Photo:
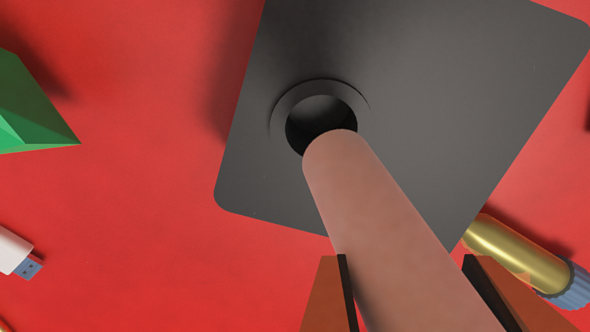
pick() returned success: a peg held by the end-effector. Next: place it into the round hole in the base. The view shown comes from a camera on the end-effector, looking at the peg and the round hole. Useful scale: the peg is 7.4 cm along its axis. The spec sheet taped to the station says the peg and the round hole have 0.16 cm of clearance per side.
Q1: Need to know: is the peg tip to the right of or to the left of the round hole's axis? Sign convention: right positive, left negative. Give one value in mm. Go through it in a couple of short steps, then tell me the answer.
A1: Tip at (336, 160), round hole at (321, 129)
Gap along the axis ≈ 17.2 mm
Pushed straight in, it lands at (331, 133)
Its miss has a component of 9.6 px right
Scale that way ≈ 3.26 px/mm
Offset = 9.6 / 3.26 = 2.9 mm
Answer: 2.9
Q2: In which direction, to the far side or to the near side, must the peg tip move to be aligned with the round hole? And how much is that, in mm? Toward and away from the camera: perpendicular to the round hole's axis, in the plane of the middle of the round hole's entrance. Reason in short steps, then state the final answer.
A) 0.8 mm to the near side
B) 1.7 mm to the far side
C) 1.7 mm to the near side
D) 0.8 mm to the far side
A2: Tip at (336, 160), round hole at (321, 129)
Gap along the axis ≈ 17.2 mm
Pushed straight in, it lands at (331, 133)
Its miss has a component of 5.1 px to the far side
Scale that way ≈ 2.92 px/mm
Offset = 5.1 / 2.92 = 1.7 mm
Answer: C
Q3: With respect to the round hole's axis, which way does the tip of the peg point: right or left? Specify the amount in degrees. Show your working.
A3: Tip at (336, 160)
50 mm back along its center line: (415, 303)
If it were straight, that would be at (361, 307)
The difference has a component of 55.5 px right
At about 5.89 px/mm, that's 55.5 / 5.89 = 9.4 mm
Its tail end leans asin(9.4 / 50) = 11° that way, so its tip points left
Answer: 11° left
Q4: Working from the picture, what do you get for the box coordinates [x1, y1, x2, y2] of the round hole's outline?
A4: [285, 95, 357, 160]
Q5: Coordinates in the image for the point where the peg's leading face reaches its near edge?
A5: (332, 130)
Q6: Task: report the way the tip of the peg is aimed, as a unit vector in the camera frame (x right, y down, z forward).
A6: [-0.19, -0.50, 0.84]
